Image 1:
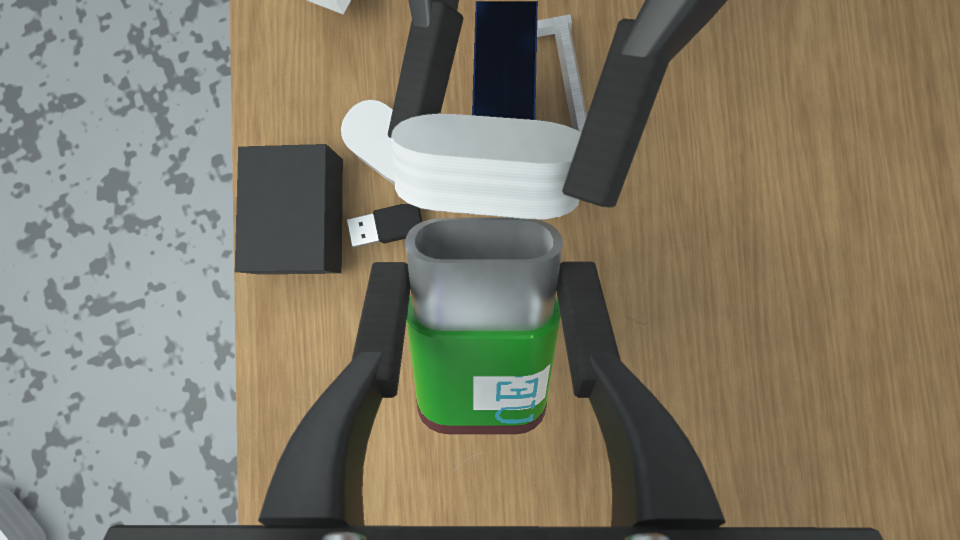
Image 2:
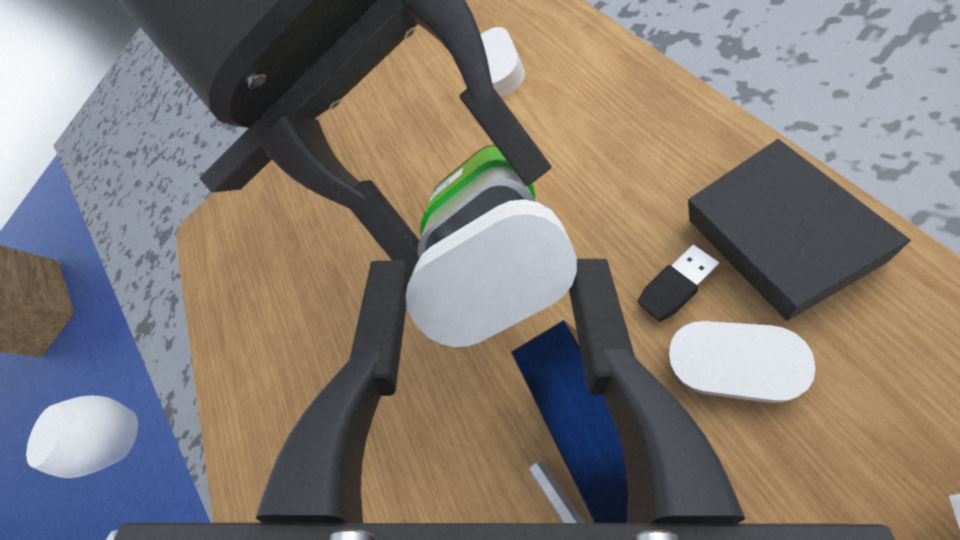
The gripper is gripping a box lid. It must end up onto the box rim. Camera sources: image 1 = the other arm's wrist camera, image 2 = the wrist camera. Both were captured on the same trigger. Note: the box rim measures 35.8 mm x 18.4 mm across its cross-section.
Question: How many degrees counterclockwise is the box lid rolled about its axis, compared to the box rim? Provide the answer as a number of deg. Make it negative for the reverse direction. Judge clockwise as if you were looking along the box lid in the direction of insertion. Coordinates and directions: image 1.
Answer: -6
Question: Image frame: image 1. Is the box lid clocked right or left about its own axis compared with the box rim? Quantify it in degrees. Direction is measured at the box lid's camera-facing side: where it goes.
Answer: 6 deg left
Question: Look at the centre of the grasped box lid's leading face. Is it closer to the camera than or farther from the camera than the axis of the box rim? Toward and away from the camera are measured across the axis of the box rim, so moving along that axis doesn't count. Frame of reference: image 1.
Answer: farther
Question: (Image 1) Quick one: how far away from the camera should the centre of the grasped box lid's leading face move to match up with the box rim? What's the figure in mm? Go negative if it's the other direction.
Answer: -6.2
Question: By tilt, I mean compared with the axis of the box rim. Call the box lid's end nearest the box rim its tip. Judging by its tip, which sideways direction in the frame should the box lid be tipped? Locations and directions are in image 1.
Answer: Right
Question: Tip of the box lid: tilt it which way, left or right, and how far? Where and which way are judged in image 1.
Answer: 3° to the right
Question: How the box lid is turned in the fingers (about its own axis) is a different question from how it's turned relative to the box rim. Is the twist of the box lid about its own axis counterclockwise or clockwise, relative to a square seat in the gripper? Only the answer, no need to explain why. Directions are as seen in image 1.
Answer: counterclockwise
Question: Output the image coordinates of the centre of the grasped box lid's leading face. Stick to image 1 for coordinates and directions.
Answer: [487, 188]
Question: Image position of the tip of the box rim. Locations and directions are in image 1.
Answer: [483, 238]
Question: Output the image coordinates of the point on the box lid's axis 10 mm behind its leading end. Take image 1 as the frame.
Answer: [489, 146]
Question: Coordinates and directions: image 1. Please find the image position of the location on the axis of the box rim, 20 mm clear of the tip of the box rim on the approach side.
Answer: [485, 155]
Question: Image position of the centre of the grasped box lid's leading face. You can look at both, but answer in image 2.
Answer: [489, 264]
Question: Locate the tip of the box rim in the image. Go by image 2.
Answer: [476, 233]
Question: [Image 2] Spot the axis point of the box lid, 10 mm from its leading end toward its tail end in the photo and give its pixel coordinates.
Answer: [489, 280]
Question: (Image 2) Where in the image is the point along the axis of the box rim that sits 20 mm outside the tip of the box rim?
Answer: [476, 259]
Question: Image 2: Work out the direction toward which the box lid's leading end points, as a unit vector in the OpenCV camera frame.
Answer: [0.05, -0.39, 0.92]
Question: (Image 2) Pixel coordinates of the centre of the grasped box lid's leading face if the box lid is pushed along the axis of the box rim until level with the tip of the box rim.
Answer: [488, 252]
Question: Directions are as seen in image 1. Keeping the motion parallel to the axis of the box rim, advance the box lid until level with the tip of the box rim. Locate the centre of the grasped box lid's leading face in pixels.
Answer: [486, 224]
